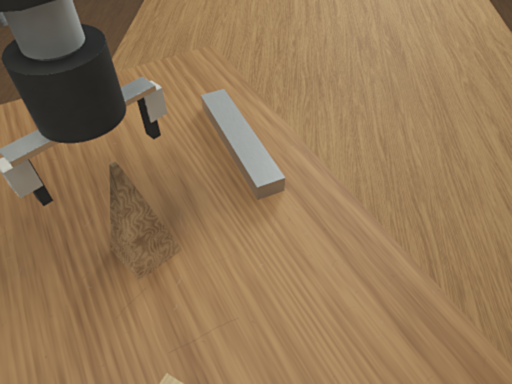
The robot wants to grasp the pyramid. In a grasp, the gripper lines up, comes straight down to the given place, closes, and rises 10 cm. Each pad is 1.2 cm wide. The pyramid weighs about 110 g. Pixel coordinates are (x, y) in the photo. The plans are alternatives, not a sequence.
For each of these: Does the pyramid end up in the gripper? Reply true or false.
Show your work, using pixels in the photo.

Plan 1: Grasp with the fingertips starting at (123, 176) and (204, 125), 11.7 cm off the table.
Way in: a finger hits the pyramid at (113, 167).
Answer: false

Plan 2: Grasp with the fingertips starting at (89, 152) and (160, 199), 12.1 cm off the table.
Way in: clear.
The fingers overlap it by 1.7 cm from their tips.
Width at the pads: 1.2 cm
Once gripped, the pads press on it about 15° from head-on.
Weight: about 110 g
Center of mass: (138, 229), 0.3 cm horizontally from the middle of where it's gripped
The pads can hold that.
Answer: true

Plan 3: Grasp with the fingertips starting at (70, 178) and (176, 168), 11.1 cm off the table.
Way in: clear.
The fingers overlap it by 0.9 cm from their tips.
They meet a corner or a slope.
That's too steep for friction to hold.
Answer: false

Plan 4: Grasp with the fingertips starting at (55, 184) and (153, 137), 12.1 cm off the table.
Way in: clear.
Between the pads: nothing. They close 1.6 cm to the side of it.
Answer: false

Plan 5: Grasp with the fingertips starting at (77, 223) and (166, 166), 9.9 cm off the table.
Way in: clear.
The fingers overlap it by 3.9 cm from their tips.
Width at the pads: 2.0 cm
Once gripped, the pads press on it about 10° from head-on.
Weight: about 110 g
Center of mass: (138, 229), 0.0 cm horizontally from the middle of where it's gripped
The pads can hold that.
Answer: true

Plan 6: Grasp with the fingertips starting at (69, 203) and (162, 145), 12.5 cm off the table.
Way in: clear.
The fingers overlap it by 1.2 cm from their tips.
Width at the pads: 1.0 cm
Once gripped, the pads press on it about 10° from head-on.
Weight: about 110 g
Center of mass: (138, 229), 0.0 cm horizontally from the middle of where it's gripped
The pads can hold that.
Answer: true
